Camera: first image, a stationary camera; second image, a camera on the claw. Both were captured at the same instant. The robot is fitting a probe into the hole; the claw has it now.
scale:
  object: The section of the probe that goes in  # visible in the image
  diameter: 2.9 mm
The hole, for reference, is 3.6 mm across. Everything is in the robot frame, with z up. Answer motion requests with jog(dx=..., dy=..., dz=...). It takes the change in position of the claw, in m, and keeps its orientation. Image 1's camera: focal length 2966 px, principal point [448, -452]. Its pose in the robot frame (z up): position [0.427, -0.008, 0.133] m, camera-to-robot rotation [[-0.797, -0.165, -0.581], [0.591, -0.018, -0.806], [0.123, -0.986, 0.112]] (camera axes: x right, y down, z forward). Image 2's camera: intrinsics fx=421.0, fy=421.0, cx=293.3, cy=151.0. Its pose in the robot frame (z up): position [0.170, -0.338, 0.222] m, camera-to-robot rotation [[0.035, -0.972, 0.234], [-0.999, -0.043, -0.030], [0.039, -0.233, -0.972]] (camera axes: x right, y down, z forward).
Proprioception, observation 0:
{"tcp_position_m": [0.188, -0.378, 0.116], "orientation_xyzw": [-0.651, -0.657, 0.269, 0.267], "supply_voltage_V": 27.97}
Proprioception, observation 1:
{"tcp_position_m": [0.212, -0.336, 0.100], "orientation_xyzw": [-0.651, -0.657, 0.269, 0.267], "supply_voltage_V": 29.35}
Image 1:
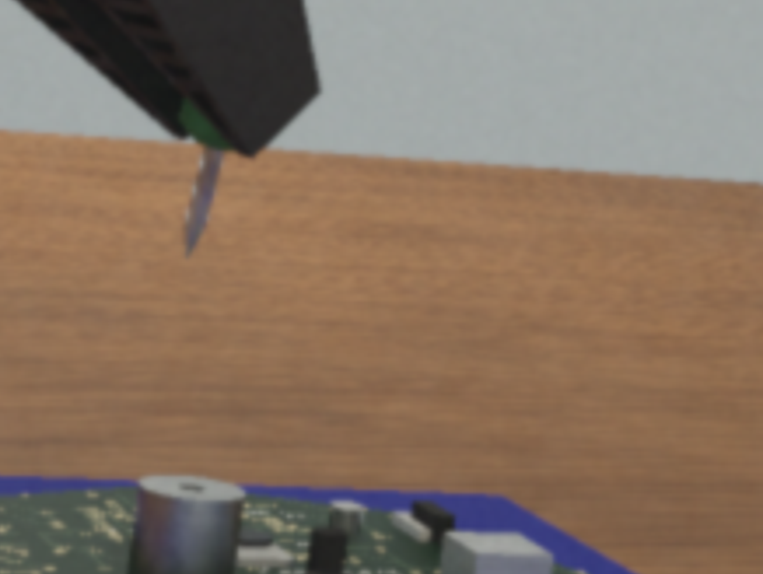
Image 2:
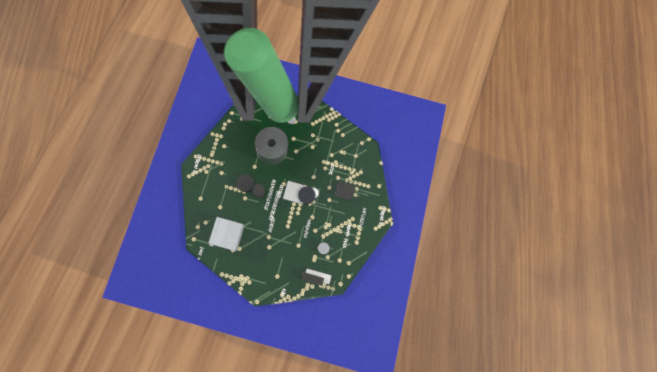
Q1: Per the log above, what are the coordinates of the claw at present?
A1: [0.212, -0.336, 0.100]

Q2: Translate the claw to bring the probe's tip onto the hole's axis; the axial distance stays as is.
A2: jog(dx=0.000, dy=0.008, dz=0.000)
